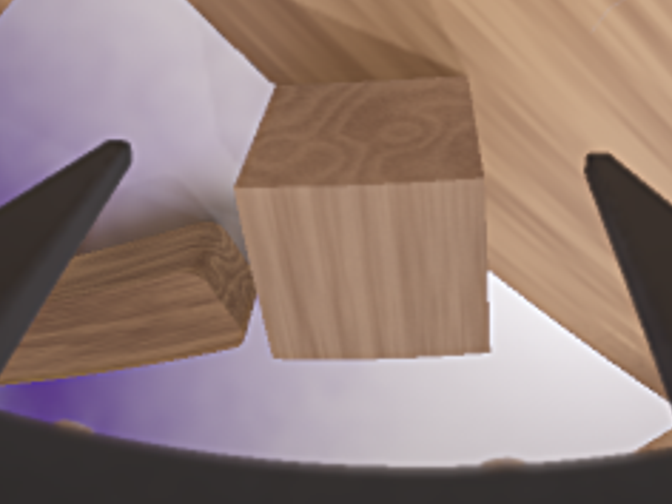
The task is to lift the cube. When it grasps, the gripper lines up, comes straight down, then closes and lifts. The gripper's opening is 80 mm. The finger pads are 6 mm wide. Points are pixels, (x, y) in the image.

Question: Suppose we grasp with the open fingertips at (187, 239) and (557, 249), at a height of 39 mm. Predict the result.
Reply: It's held firmly, and lifts cleanly.
